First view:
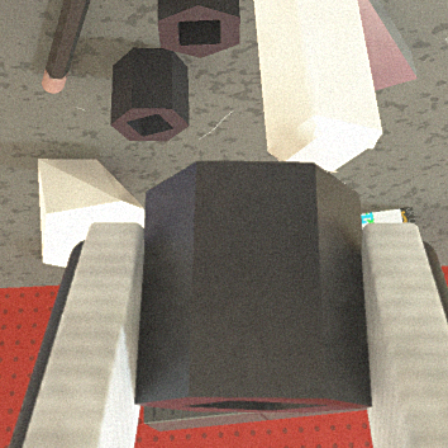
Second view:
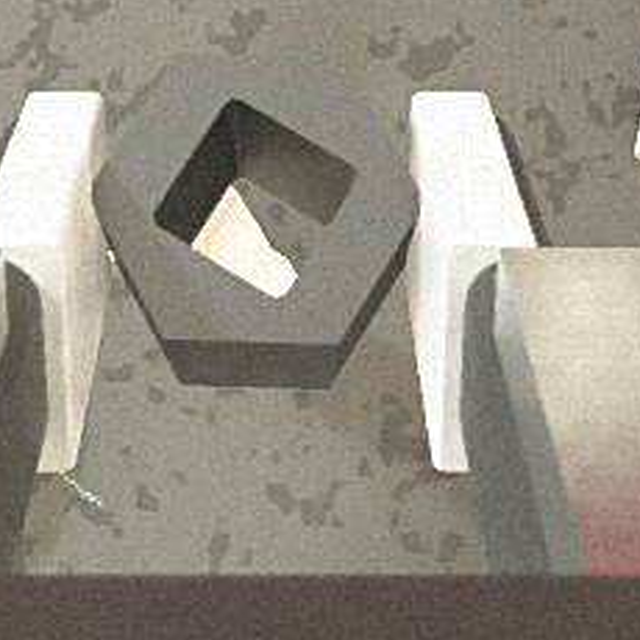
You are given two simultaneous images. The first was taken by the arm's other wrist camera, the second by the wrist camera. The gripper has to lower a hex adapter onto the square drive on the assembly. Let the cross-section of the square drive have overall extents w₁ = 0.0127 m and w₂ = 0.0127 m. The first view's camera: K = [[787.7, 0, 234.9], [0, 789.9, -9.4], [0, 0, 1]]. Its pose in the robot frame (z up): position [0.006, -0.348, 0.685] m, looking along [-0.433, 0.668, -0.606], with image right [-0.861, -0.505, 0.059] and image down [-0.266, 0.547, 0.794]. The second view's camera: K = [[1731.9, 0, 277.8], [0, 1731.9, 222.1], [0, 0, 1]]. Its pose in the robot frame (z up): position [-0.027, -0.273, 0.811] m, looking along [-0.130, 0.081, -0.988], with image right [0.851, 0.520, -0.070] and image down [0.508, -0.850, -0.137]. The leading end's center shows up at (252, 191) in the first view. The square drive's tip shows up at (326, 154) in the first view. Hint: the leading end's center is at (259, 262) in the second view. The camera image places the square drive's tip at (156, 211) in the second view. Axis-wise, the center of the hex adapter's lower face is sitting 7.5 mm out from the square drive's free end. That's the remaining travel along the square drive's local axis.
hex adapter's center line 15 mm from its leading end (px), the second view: (257, 225)
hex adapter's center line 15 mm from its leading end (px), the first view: (253, 310)

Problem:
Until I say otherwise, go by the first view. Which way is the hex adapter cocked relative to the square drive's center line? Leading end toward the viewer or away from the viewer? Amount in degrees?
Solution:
6° toward

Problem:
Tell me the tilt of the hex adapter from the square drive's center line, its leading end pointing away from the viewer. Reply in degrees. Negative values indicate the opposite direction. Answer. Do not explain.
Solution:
-6

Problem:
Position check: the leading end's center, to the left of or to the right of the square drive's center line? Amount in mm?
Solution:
10.7 mm left

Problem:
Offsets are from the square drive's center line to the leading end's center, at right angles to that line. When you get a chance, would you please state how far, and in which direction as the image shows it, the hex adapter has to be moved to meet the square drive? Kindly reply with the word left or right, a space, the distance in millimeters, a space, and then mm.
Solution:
right 10.7 mm

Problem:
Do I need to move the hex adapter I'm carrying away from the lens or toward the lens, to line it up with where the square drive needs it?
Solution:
I need to move it away from the lens.
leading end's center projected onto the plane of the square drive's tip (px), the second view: (264, 271)

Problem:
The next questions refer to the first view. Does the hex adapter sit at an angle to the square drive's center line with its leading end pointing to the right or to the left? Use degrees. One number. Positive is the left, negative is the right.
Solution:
-4

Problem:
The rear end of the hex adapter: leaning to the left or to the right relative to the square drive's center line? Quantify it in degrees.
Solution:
4° left
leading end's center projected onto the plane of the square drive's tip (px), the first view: (248, 139)
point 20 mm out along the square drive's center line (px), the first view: (345, 295)
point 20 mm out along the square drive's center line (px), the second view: (125, 180)
